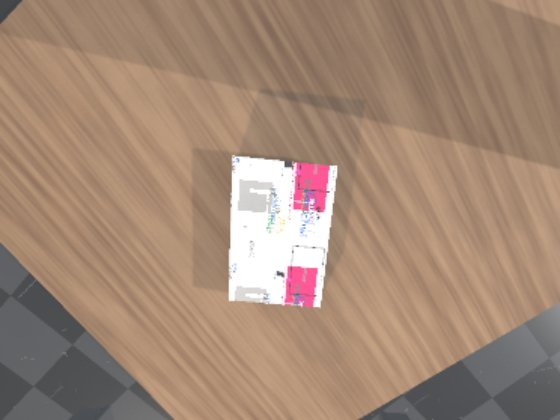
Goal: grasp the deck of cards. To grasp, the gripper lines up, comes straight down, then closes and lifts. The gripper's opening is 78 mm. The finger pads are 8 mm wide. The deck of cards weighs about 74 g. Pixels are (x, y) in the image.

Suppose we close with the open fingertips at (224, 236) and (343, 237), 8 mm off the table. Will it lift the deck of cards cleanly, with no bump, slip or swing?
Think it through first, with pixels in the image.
Way in: clear.
The fingers overlap it by 9 mm from their tips.
Width at the pads: 61 mm
Once gripped, the pads press on it head-on.
Weight: about 74 g
Center of mass: (279, 236), 1 mm horizontally from the middle of where it's gripped
The pads can hold that.
Answer: Yes
